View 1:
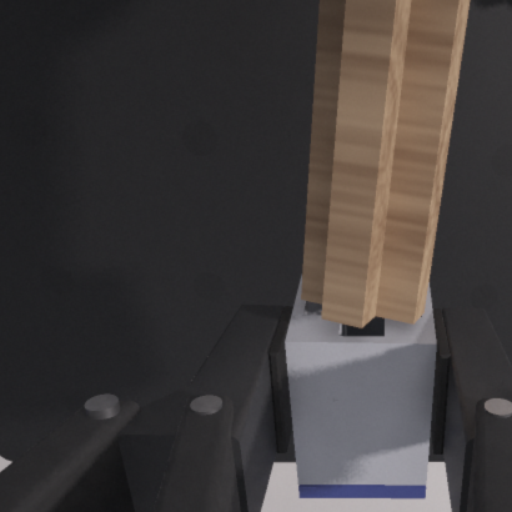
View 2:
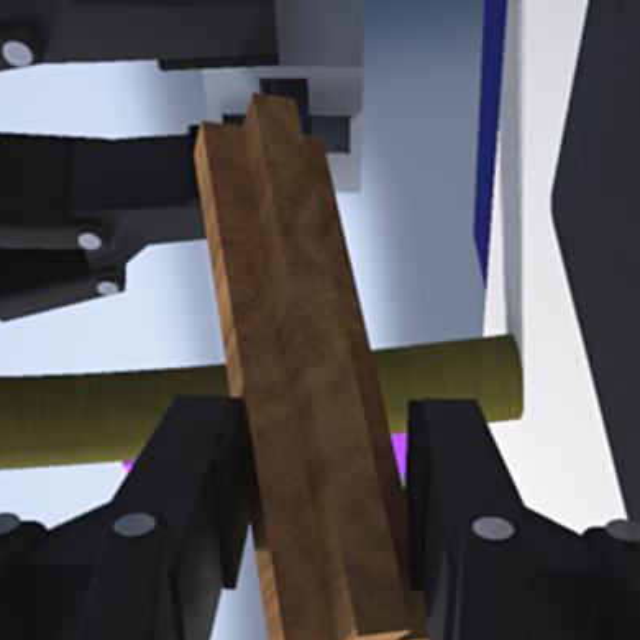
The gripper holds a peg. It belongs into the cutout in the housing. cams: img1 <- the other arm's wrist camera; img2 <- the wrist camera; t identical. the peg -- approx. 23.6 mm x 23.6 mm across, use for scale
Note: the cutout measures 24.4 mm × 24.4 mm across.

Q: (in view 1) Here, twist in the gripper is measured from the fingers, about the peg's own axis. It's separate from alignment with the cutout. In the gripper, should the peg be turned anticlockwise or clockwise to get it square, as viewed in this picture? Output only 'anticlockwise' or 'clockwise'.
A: anticlockwise
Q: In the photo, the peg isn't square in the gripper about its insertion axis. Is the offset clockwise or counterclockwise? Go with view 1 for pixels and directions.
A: Clockwise
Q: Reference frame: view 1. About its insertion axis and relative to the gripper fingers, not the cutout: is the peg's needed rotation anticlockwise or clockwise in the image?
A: anticlockwise
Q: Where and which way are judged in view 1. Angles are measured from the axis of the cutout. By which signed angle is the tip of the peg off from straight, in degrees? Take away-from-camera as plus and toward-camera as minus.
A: -11°
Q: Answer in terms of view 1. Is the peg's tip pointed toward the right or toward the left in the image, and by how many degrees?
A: Toward the left, 6°
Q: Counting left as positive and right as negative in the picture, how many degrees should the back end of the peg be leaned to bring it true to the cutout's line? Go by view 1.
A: 6°
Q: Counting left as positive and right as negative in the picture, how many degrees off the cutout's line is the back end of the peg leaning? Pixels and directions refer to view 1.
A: -6°
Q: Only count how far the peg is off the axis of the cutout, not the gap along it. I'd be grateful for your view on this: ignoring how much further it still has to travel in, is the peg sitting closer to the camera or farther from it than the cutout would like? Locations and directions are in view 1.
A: closer
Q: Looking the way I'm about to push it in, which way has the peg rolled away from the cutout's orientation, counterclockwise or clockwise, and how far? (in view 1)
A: Clockwise, 19°.
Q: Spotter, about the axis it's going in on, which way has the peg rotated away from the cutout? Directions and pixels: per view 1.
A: Clockwise
